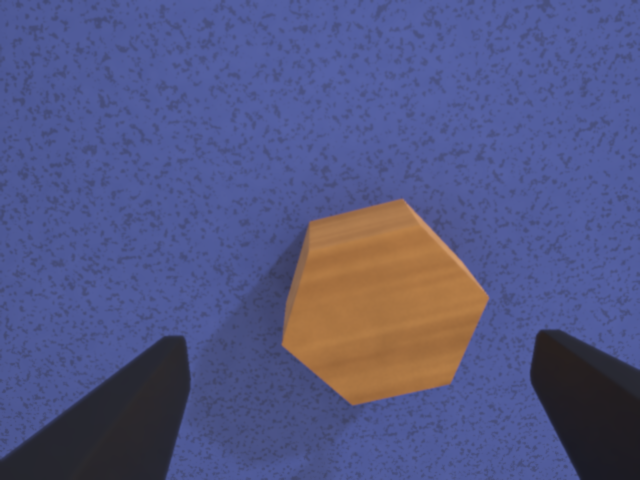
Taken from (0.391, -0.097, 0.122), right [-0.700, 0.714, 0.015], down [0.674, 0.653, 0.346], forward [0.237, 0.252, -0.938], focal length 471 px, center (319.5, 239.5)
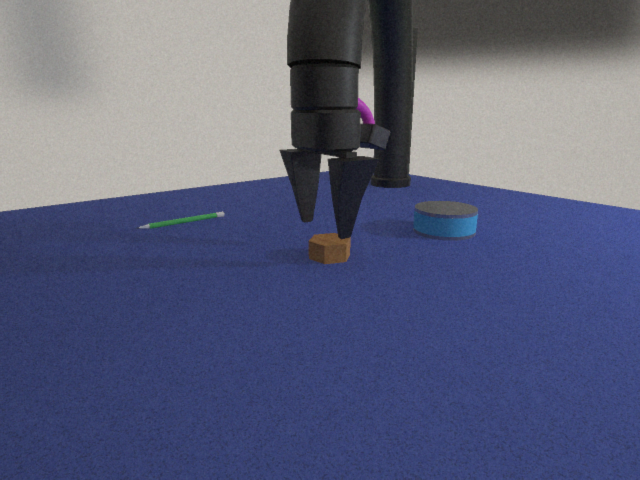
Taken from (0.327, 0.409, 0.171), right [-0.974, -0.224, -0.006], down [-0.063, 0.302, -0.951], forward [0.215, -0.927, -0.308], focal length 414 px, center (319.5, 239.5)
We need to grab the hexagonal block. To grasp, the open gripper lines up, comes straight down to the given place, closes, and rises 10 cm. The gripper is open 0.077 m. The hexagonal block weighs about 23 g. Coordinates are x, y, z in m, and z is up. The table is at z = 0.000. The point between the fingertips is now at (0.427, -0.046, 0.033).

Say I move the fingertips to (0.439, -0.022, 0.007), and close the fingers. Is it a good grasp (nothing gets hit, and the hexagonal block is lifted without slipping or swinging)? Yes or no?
No

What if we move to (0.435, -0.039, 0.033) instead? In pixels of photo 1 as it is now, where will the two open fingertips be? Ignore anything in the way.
(190, 403) and (522, 396)

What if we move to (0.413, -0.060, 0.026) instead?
(185, 267) and (532, 262)
